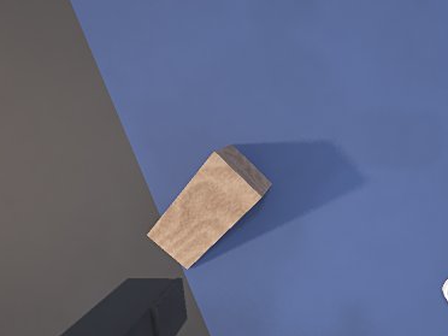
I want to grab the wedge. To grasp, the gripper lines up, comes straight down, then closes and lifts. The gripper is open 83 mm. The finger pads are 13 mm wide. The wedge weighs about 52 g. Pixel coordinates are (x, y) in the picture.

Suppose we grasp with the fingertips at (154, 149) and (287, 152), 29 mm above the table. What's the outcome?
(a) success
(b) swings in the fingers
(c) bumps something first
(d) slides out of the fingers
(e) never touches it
d
